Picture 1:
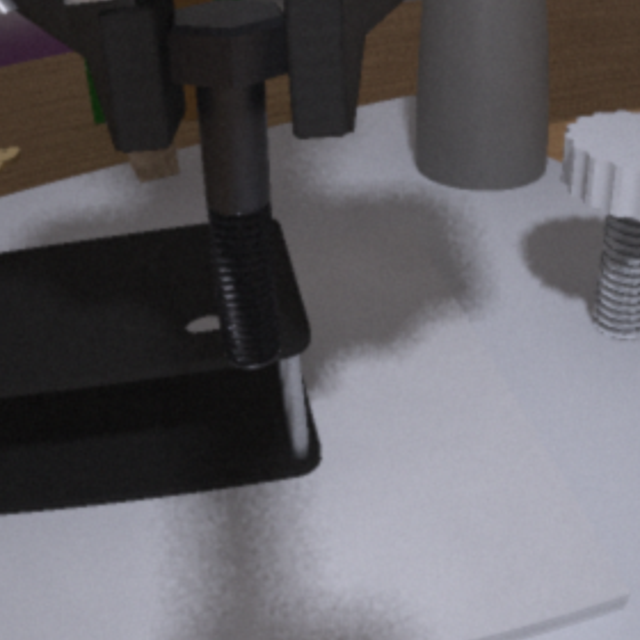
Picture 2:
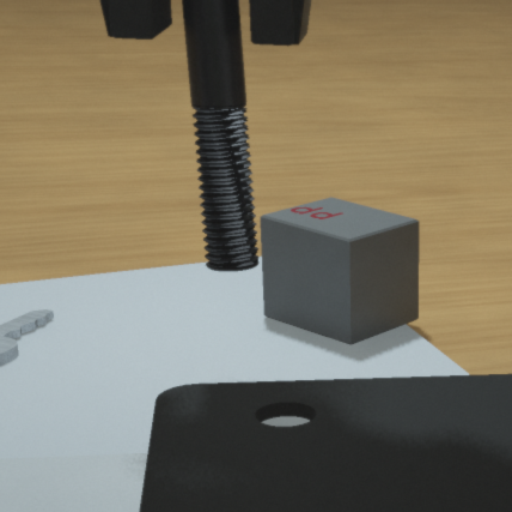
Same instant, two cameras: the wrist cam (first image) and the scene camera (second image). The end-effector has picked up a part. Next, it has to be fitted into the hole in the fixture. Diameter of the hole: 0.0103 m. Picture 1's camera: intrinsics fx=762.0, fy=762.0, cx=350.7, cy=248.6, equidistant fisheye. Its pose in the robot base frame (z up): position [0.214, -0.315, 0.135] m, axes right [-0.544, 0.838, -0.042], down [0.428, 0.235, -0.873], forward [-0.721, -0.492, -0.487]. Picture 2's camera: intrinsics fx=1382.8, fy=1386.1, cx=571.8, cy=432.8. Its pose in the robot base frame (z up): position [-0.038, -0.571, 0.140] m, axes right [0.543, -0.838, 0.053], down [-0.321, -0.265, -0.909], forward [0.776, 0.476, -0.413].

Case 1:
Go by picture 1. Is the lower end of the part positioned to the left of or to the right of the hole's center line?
Right
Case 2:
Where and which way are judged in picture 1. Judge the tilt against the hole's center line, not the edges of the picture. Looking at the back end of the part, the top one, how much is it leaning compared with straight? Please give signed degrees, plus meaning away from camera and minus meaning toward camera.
-4.1°
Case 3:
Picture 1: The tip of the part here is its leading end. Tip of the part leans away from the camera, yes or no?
Yes
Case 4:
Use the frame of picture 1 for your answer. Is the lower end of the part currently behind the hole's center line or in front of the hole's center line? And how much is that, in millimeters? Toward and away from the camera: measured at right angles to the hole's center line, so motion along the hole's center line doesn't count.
In front, 35.0 mm
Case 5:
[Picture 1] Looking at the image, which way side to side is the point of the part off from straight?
Left
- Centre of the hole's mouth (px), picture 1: [205, 319]
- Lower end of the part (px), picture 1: [251, 351]
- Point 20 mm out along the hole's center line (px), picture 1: [192, 238]
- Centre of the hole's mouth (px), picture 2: [285, 414]
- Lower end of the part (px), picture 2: [232, 265]
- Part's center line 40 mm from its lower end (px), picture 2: [214, 43]
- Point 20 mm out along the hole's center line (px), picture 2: [281, 302]
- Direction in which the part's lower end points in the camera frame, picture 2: [-0.01, 0.93, 0.36]
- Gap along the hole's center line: 15.2 mm
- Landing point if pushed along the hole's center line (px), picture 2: [236, 342]
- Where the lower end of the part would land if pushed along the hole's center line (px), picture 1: [261, 418]
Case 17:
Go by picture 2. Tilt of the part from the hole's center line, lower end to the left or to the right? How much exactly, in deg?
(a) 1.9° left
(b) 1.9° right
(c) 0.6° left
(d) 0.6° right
b
